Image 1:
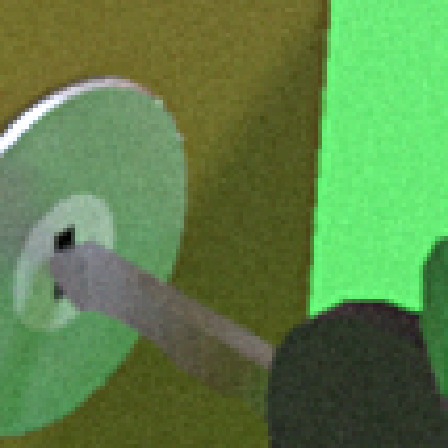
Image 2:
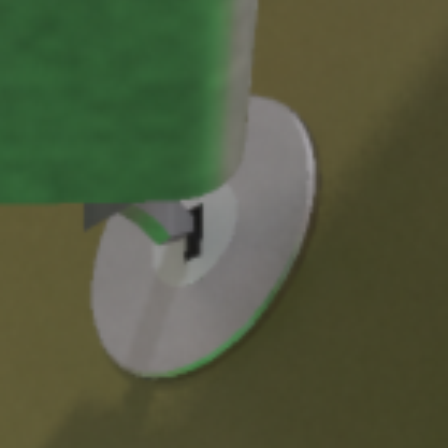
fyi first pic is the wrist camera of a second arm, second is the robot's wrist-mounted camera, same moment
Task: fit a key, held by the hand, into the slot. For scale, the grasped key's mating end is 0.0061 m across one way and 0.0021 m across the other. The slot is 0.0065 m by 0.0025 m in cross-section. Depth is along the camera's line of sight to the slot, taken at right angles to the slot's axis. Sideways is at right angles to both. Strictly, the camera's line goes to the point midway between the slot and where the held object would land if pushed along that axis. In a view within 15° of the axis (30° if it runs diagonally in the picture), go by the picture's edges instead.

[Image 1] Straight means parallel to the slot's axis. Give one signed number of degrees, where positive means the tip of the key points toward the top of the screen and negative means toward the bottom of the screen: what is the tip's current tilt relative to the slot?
3
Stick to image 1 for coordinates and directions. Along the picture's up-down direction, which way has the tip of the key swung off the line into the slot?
Upward
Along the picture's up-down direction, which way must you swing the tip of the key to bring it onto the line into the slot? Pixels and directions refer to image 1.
Downward
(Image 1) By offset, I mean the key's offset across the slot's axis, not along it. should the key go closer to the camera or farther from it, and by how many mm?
farther from the camera, 1.2 mm
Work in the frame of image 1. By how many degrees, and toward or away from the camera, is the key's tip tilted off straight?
4 degrees, away from the camera.
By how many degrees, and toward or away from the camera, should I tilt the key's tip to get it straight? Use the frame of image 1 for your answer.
4 degrees, toward the camera.
